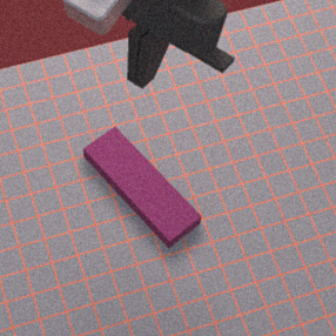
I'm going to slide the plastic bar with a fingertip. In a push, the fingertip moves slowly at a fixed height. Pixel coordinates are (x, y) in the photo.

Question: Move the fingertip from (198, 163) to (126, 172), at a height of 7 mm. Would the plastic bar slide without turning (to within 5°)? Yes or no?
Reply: No
